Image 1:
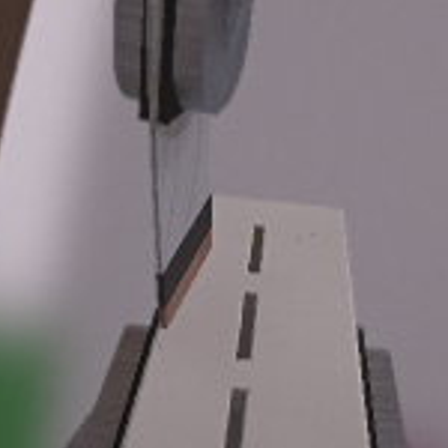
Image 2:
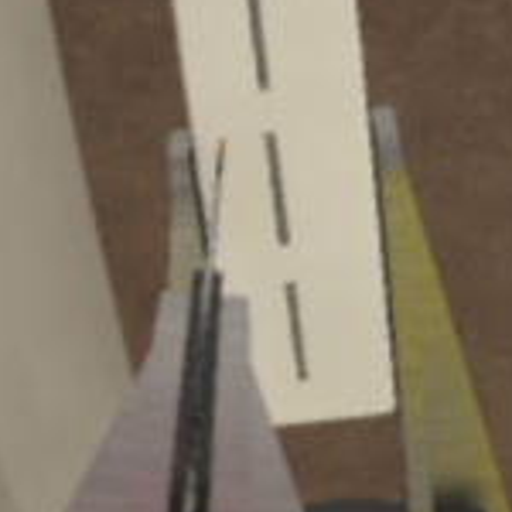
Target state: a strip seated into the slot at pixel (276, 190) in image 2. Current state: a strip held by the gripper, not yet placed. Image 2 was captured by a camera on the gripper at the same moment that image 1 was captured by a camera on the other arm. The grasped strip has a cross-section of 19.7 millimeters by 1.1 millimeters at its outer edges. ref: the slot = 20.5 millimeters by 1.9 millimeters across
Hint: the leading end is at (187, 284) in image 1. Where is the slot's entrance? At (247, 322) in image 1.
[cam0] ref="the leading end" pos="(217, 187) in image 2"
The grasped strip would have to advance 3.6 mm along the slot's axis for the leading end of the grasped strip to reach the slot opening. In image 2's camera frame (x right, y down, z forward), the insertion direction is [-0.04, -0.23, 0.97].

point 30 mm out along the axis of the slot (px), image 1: (265, 125)
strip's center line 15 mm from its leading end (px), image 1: (184, 202)
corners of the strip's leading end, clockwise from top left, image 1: (206, 244), (212, 245), (166, 329), (159, 327)
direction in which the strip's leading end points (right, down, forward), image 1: [-0.07, 0.88, 0.48]
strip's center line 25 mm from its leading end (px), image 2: (207, 292)
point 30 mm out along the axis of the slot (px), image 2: (277, 270)
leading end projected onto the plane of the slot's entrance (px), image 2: (218, 179)
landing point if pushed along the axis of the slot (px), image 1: (186, 306)
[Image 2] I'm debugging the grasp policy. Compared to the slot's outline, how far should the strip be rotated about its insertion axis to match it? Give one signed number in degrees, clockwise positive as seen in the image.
-13.1°
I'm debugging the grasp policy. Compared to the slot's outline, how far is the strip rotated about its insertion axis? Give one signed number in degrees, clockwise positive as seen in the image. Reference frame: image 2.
13.1°
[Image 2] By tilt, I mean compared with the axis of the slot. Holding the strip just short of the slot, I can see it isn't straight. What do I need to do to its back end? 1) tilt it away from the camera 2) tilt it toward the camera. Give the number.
2
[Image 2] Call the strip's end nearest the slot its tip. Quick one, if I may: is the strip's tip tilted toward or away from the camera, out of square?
Toward
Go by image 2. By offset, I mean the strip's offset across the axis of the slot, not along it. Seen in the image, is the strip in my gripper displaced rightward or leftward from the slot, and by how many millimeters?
Leftward, 10 mm
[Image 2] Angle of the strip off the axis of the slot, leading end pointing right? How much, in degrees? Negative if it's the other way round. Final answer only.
0.0
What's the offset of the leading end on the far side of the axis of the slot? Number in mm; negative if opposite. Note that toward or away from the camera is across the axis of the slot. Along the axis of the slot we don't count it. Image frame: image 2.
-1
